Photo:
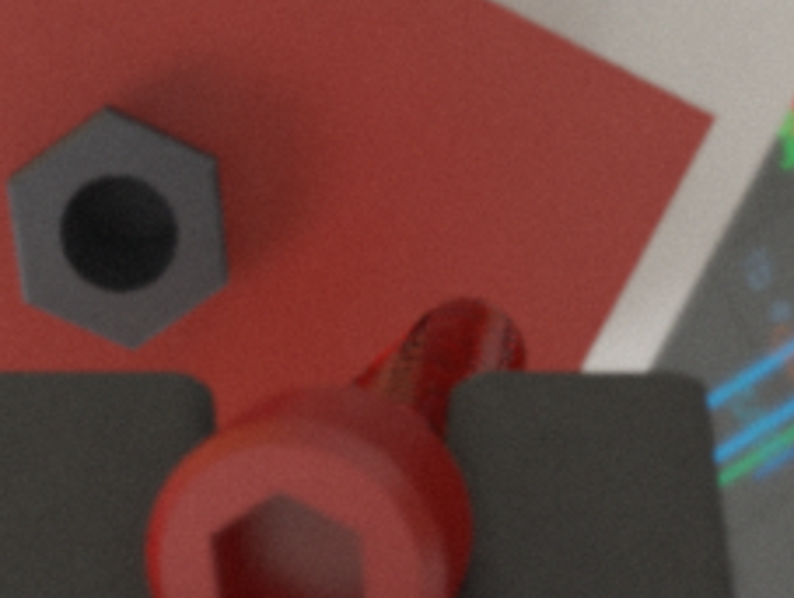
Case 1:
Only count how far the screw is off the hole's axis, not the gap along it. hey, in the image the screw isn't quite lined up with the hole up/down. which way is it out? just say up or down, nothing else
down
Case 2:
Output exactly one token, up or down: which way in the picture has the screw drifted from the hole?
down
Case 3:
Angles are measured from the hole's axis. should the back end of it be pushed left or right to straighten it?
right
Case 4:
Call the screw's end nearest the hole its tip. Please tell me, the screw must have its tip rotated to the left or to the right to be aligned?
To the left.
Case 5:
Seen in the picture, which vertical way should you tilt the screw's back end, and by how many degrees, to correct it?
Down, 2.2°
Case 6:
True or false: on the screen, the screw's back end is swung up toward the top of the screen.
True
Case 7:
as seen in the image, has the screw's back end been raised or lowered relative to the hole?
it's been raised.
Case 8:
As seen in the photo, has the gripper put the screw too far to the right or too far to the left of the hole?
It has put it too far to the right.
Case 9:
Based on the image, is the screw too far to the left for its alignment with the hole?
No
